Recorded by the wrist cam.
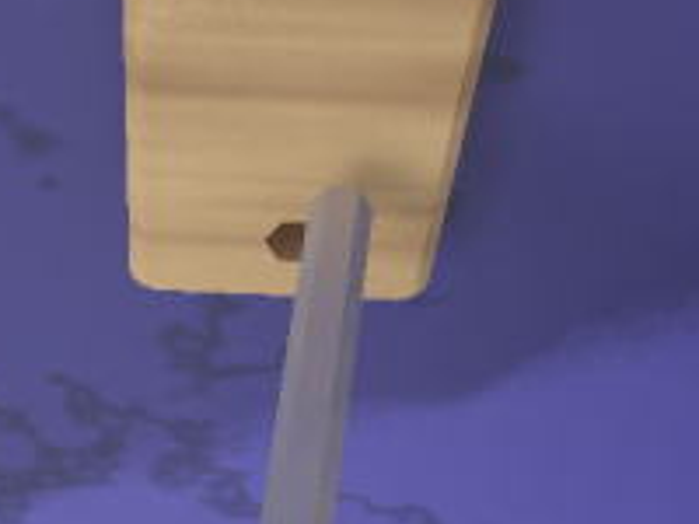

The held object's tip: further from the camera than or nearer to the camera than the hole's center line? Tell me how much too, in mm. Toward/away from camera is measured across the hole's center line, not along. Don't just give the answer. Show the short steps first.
Tip at (341,204), hole at (295,242)
Gap along the axis ≈ 4.2 mm
Pushed straight in, it lands at (340,168)
Its miss has a component of 71.5 px nearer to the camera
Scale that way ≈ 8.19 px/mm
Offset = 71.5 / 8.19 = 8.7 mm
=> nearer, 8.7 mm
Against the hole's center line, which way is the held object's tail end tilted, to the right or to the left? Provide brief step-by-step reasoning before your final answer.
Tip at (341,204)
30 mm back along its center line: (300,492)
If it were straight, that would be at (349,494)
The difference has a component of 48.7 px to the left
At about 12.88 px/mm, that's 48.7 / 12.88 = 3.8 mm
Its tail end leans asin(3.8 / 30) = 7° that way, so its tip points to the right
=> left
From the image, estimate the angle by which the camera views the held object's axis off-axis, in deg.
45 deg
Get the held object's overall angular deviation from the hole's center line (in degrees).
7 deg
